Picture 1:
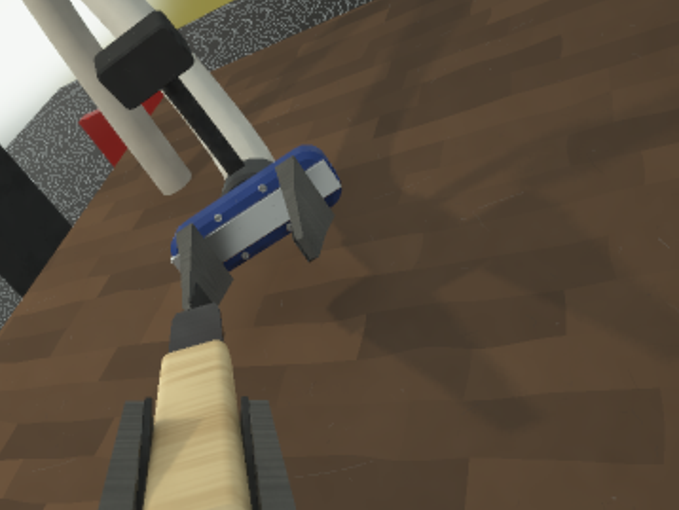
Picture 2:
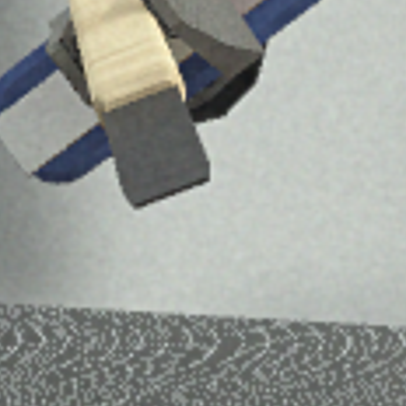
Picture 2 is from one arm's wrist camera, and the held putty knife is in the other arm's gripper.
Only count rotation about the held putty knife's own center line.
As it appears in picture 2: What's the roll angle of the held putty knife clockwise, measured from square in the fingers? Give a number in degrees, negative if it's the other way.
16

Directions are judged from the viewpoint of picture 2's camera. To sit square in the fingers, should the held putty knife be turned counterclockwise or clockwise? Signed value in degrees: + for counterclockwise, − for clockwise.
16
